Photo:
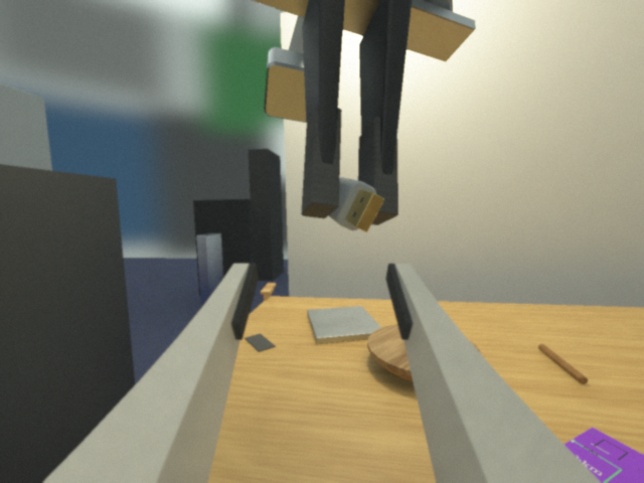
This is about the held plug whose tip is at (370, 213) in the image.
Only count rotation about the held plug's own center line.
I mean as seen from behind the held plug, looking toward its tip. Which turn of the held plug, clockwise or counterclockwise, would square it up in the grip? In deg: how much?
Clockwise, 17°
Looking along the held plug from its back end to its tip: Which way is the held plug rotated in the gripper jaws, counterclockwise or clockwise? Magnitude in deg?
Counterclockwise, 17°
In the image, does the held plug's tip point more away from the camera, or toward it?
Toward
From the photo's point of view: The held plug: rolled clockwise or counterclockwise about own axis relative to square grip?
Clockwise
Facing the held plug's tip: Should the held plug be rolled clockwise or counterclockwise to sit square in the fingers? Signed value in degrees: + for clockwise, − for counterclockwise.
-17
